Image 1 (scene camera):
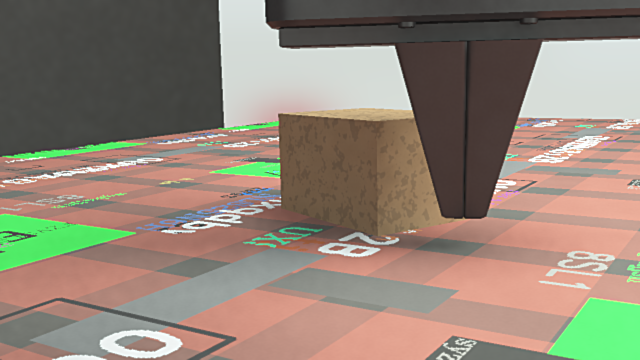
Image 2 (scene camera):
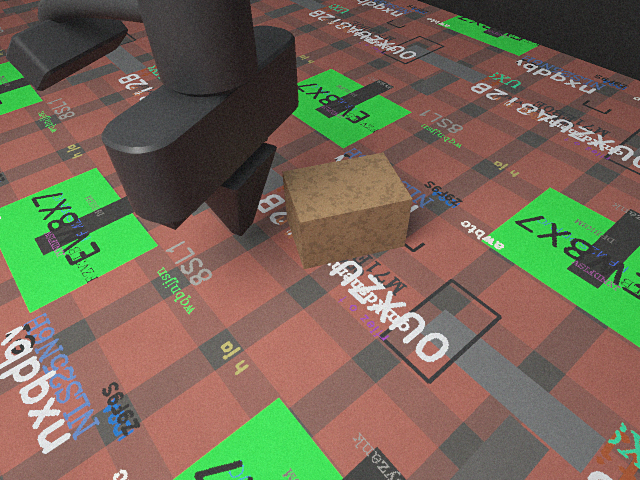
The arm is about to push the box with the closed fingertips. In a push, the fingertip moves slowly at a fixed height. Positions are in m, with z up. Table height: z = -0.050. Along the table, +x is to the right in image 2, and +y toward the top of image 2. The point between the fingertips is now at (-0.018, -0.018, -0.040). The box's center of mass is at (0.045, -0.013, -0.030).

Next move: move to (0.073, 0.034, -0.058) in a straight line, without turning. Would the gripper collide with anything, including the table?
Yes
